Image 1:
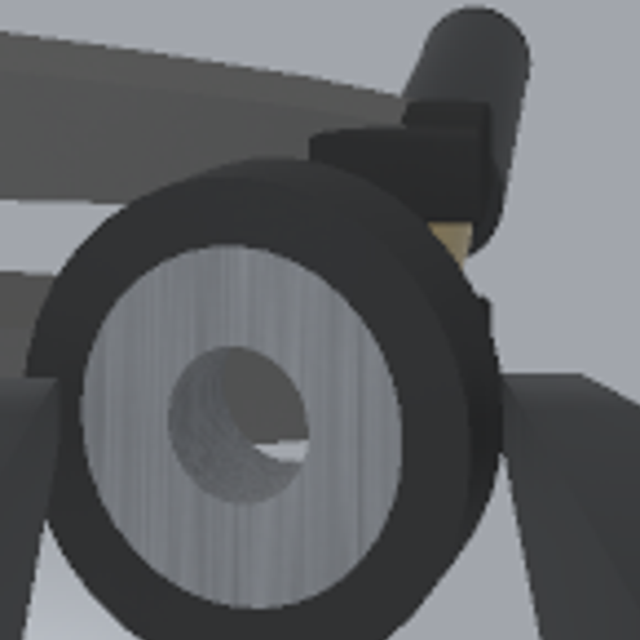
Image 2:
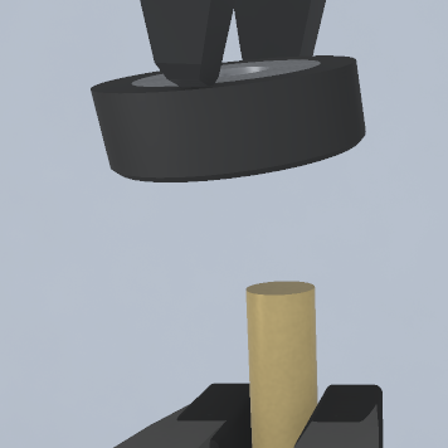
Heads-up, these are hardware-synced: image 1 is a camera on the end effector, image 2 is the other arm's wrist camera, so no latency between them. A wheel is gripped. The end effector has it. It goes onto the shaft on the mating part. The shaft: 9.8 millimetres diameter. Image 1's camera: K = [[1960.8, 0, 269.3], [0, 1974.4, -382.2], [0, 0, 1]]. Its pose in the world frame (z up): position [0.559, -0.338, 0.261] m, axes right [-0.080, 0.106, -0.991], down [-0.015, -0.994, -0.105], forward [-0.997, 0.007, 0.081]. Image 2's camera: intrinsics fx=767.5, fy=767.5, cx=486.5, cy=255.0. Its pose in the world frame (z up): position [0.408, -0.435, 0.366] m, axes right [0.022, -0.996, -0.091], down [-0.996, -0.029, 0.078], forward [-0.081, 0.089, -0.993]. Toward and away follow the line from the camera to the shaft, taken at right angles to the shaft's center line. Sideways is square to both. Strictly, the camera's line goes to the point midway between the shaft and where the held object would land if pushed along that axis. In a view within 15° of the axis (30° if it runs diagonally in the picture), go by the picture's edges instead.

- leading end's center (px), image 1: (288,387)
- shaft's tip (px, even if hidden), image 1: (385,341)
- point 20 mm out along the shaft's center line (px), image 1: (355,433)
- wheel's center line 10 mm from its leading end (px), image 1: (240,422)
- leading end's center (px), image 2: (244,151)
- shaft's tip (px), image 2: (280,287)
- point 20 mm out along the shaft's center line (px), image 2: (276,149)
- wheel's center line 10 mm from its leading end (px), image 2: (229,76)
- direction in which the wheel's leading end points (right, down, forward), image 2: [0.08, 0.93, 0.35]
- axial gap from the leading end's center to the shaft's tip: 20 mm
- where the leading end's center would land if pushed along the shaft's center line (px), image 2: (249,295)
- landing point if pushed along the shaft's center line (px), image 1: (326,301)

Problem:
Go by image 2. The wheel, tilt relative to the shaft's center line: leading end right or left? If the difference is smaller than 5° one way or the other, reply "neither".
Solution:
right

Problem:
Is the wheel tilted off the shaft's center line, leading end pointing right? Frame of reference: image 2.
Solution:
yes

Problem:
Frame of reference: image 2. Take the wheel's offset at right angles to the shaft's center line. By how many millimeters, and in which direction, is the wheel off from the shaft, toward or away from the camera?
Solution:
4 mm toward the camera

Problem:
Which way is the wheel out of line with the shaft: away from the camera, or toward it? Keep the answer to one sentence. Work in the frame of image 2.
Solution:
It is out of line toward the camera.

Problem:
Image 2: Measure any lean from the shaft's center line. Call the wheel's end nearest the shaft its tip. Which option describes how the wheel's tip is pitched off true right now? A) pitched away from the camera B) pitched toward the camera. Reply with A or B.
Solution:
A

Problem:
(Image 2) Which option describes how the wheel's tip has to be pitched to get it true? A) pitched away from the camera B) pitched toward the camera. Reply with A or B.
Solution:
B

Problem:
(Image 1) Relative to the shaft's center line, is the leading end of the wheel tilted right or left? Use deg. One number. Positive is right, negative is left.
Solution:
12

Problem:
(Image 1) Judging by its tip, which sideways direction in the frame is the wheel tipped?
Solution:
Right

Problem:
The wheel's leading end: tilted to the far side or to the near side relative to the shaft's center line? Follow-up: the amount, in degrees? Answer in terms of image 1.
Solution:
1° to the far side
